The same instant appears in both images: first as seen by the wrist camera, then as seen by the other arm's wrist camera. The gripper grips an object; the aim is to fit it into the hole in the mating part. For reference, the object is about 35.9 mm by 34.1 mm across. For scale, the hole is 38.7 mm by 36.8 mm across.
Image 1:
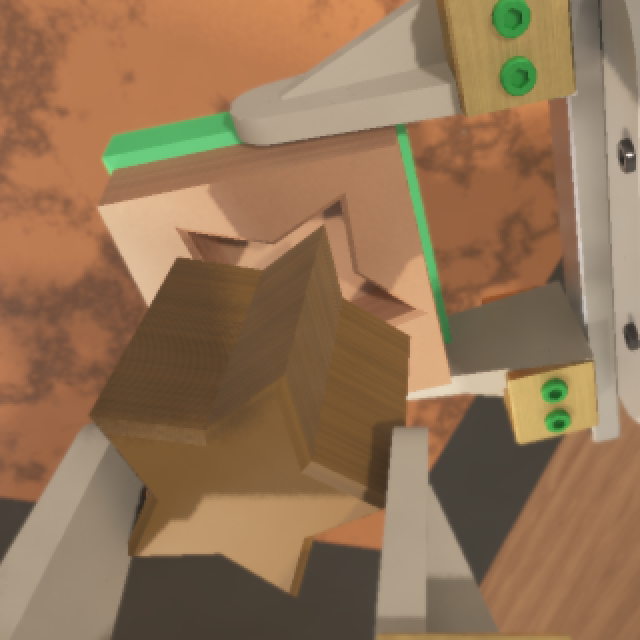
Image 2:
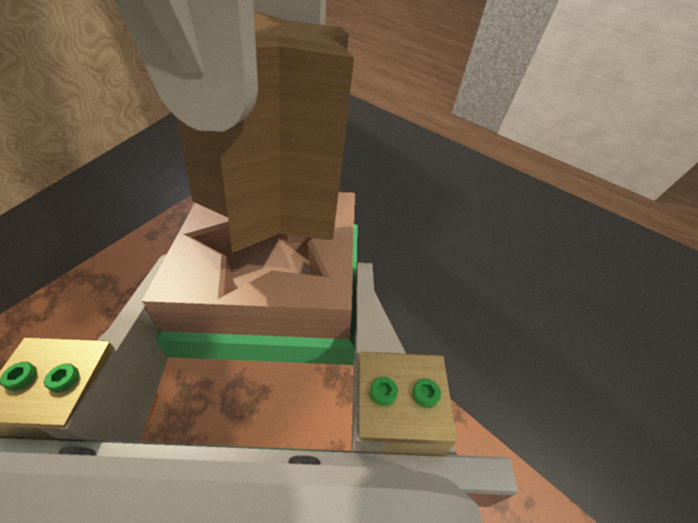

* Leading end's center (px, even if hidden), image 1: (289, 324)
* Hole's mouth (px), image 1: (295, 305)
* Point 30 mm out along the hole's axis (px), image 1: (290, 428)
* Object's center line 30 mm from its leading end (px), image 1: (253, 450)
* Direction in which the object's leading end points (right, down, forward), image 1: [-0.04, -0.60, 0.80]
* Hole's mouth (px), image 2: (265, 238)
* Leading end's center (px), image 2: (271, 212)
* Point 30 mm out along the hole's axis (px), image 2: (246, 131)
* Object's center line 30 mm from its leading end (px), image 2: (268, 82)
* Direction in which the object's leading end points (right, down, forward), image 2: [-0.12, 0.75, 0.65]
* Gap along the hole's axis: 9 mm
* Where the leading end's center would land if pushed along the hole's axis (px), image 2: (275, 238)
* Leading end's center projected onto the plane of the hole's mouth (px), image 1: (290, 292)
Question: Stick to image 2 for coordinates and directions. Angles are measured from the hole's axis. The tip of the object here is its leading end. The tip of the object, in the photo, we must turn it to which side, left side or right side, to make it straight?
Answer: right
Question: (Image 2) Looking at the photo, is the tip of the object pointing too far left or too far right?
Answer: It's pointing too far left.
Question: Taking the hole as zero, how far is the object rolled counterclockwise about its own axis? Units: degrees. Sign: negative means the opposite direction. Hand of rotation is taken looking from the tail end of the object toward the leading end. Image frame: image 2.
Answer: 3
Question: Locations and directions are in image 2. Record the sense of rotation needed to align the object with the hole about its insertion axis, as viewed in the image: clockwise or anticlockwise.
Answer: clockwise
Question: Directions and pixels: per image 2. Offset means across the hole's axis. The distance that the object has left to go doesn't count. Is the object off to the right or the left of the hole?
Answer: It's off to the right.
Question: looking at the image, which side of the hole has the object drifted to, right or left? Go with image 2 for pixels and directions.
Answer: right
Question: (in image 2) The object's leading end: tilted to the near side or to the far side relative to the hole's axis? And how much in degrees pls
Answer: Near side, 4°
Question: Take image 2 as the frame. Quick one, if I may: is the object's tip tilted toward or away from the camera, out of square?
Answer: Toward
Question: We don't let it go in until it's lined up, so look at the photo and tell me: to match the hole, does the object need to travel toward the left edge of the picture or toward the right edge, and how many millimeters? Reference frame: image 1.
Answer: Toward the right edge, 1 mm
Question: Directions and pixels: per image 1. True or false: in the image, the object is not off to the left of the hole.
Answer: False
